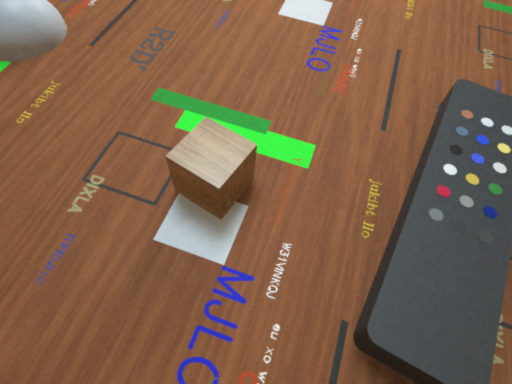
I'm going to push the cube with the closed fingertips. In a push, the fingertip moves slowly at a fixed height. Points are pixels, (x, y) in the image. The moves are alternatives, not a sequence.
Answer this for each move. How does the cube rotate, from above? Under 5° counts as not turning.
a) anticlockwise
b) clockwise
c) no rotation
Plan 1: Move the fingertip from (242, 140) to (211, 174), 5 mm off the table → a
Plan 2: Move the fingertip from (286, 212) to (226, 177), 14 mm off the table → c
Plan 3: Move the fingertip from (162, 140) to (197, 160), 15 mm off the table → c
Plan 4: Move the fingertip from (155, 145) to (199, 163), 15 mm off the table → c
